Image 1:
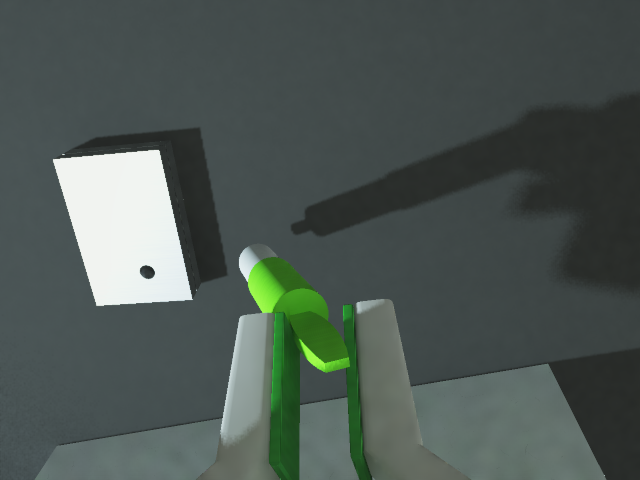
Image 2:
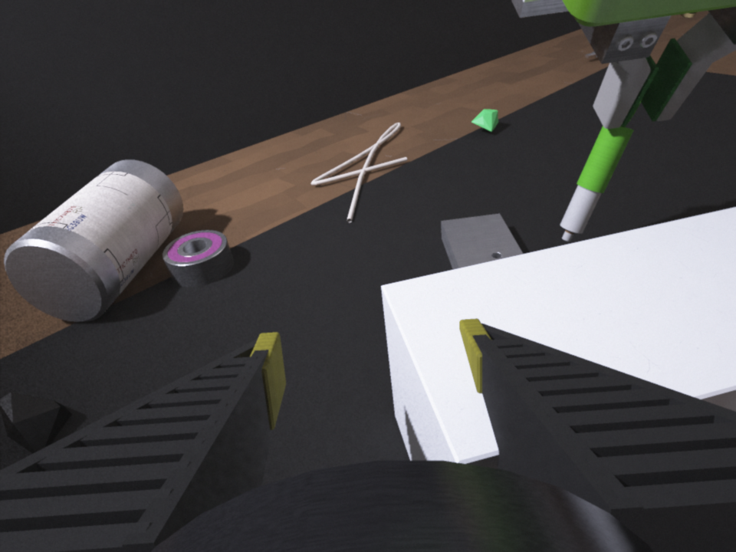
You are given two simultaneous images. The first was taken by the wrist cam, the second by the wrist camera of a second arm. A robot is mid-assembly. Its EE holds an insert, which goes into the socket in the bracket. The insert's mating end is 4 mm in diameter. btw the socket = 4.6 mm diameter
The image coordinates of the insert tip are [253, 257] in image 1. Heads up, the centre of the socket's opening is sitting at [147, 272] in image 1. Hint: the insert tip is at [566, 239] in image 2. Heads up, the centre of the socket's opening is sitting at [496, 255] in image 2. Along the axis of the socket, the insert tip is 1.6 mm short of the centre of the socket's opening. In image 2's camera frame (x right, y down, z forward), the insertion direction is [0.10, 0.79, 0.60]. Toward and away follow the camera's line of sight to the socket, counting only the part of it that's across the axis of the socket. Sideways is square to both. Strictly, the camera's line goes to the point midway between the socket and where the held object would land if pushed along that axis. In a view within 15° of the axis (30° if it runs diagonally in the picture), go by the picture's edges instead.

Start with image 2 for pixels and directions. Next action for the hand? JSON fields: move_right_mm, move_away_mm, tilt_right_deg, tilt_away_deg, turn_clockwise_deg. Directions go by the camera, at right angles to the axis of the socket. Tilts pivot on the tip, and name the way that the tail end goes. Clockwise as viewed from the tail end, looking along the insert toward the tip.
{"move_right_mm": -30.1, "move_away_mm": -15.7, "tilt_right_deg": -16, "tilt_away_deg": -17, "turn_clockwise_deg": 0}
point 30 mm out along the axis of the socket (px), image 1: [107, 325]
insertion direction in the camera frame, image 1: [0.07, -0.41, 0.91]
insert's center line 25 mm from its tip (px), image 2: [589, 189]
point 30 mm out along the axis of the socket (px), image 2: [500, 197]
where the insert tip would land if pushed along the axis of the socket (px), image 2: [565, 242]
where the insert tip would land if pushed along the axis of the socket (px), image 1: [254, 254]
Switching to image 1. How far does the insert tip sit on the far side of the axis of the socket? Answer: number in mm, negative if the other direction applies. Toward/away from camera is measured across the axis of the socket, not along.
-22.9
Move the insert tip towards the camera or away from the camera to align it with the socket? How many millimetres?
22.9 mm away
